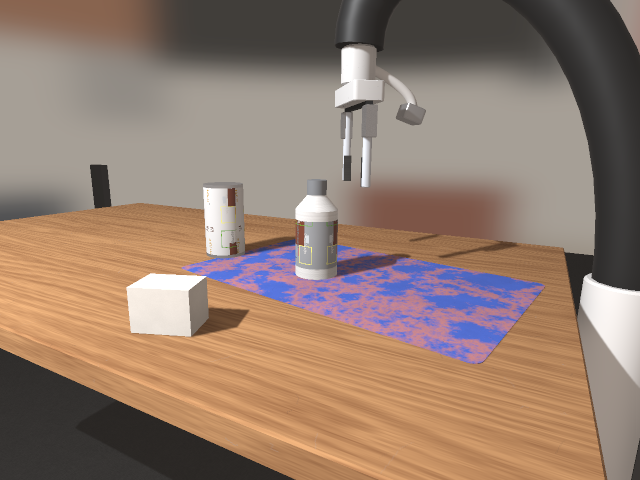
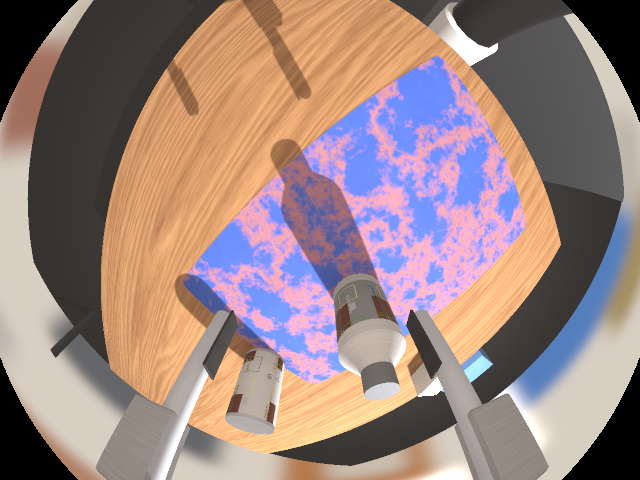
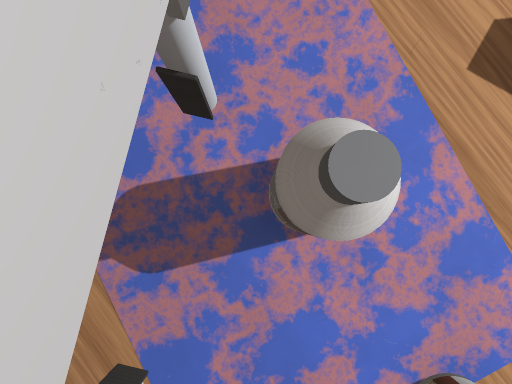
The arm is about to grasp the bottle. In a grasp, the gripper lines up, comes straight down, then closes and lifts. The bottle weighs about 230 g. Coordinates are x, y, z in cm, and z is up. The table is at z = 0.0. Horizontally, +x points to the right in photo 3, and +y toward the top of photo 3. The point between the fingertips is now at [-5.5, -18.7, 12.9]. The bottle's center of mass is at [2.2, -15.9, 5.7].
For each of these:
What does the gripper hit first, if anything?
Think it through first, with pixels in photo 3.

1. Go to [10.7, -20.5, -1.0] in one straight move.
Path of the gripper's tip: [166, 238] to [414, 252]
Height above the table: 12.9 cm to -1.0 cm
After 4.8 cm, a finger hits the bottle at [291, 144].
Answer: The bottle
